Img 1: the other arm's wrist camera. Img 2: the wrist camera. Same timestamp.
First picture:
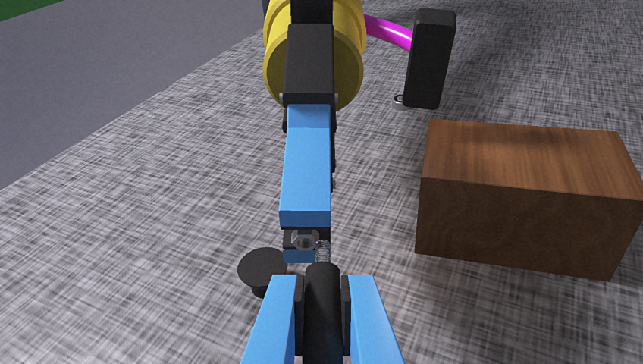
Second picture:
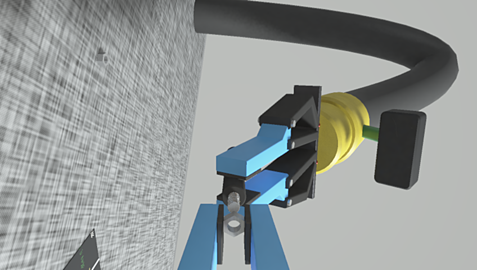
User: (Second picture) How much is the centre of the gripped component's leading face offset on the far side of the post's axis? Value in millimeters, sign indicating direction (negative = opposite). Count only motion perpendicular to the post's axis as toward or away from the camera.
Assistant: 7
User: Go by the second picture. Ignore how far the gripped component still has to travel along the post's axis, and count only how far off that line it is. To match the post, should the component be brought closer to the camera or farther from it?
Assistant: Closer
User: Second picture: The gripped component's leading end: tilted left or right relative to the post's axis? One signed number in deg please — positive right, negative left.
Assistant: 0
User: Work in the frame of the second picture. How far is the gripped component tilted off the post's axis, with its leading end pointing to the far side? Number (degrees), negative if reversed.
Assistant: -1
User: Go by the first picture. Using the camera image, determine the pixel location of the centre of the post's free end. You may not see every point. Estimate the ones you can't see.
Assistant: (322, 244)
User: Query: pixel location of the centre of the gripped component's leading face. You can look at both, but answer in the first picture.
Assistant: (305, 243)
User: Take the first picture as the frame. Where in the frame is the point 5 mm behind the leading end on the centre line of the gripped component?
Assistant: (305, 233)
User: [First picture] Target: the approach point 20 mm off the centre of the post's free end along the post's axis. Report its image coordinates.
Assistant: (322, 207)
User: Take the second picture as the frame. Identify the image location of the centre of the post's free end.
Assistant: (233, 207)
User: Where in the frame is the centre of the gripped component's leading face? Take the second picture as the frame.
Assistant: (234, 221)
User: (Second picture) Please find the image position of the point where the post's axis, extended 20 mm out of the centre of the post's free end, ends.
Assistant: (233, 228)
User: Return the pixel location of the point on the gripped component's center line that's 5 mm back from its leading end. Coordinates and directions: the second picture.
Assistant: (233, 226)
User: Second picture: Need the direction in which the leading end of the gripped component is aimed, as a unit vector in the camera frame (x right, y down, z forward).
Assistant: [-0.01, -0.22, 0.97]
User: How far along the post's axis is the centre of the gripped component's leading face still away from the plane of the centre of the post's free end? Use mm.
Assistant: 0 mm
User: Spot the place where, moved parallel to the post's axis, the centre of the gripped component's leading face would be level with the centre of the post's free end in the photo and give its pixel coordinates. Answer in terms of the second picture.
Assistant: (234, 221)
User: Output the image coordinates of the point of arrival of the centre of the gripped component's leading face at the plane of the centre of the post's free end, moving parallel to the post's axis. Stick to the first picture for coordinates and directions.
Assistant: (305, 243)
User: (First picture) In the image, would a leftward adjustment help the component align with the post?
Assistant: No
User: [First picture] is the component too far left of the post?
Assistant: yes
